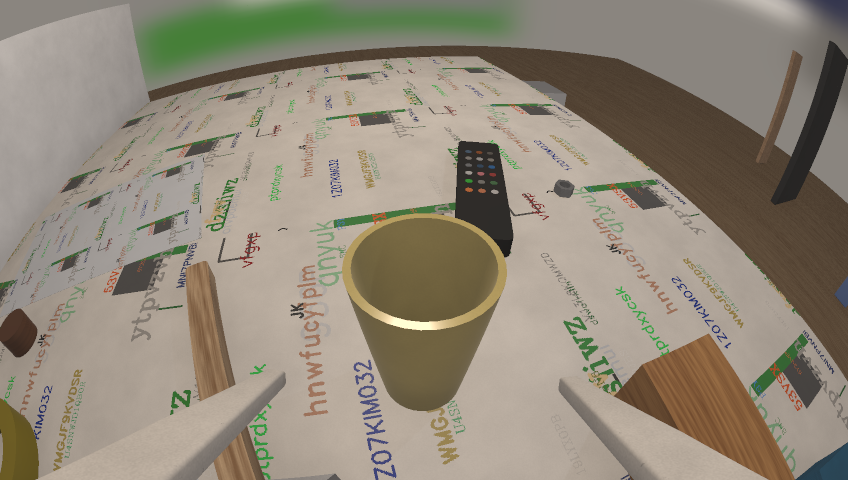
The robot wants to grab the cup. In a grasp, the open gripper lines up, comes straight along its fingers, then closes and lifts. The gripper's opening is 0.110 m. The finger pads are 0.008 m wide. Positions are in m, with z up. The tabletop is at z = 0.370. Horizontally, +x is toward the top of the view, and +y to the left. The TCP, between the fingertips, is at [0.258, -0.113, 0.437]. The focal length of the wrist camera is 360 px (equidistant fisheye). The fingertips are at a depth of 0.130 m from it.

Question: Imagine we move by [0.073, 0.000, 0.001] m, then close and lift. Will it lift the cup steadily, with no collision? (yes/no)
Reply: yes
